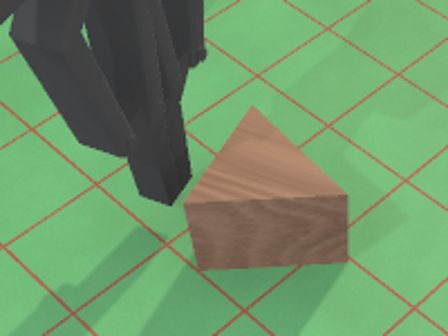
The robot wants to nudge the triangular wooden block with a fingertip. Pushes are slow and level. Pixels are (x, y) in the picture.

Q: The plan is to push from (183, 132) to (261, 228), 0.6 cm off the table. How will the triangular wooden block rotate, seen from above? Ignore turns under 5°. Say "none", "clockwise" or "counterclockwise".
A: none
